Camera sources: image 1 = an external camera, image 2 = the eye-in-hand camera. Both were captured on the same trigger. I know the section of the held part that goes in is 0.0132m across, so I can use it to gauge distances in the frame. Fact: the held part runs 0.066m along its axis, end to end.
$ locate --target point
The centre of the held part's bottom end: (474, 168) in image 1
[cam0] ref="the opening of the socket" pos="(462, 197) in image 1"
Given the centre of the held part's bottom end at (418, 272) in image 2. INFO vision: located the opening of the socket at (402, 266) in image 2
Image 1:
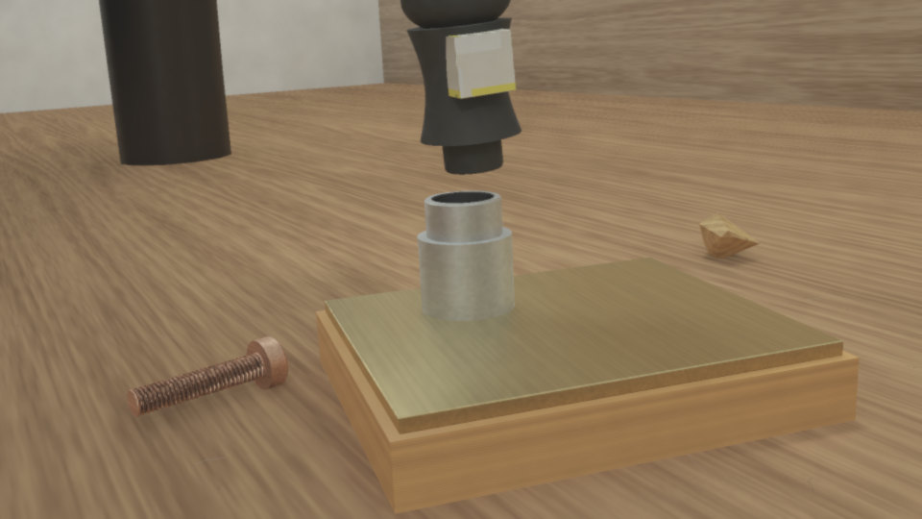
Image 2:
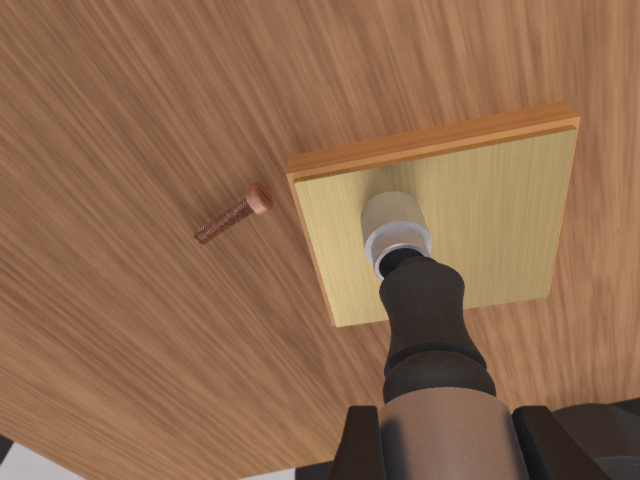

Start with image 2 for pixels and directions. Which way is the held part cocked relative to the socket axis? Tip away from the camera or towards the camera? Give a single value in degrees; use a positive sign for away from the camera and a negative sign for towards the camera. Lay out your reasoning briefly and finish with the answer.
Tip at (418, 272)
50 mm back along its center line: (448, 458)
If it were straight, that would be at (468, 453)
The difference has a component of 3.5 px away from the camera
At about 2.39 px/mm, that's 3.5 / 2.39 = 1.5 mm
Its tail end leans asin(1.5 / 50) = 2° that way, so its tip points towards the camera
So: -2
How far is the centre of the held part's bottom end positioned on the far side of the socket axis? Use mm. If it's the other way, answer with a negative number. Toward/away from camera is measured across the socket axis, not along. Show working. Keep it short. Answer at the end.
Image 2: tip at (418, 272), socket at (402, 266)
Image 1: tip at (474, 168), socket at (462, 197)
Let g be the gap along the axis, d the offset away from image 2's camera, and s the offset to the right in image 2
s ≈ 3.9 mm
In image 2 it looks 2.6 mm out along the axis: 0.68 g + 0.73 d - 0.02 s = 2.6
In image 1 it looks 6.4 mm out along the axis: 0.98 g - 0.16 d + 0.07 s = 6.4
Solving: g = 5.9 mm, d = -1.9 mm
So: -1.9
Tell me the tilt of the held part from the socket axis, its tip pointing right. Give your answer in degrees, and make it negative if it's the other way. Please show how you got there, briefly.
Tip at (418, 272)
50 mm back along its center line: (448, 458)
If it were straight, that would be at (468, 453)
The difference has a component of 21.0 px left
At about 5.41 px/mm, that's 21.0 / 5.41 = 3.9 mm
Its tail end leans asin(3.9 / 50) = 4° that way, so its tip points right
So: 4
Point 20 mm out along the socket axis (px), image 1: (458, 105)
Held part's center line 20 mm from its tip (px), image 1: (464, 77)
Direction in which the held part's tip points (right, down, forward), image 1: [0.11, 0.95, 0.29]
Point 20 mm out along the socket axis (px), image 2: (414, 317)
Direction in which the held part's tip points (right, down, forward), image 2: [0.06, -0.66, 0.75]
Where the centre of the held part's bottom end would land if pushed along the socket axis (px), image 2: (414, 258)
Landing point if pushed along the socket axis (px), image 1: (475, 194)
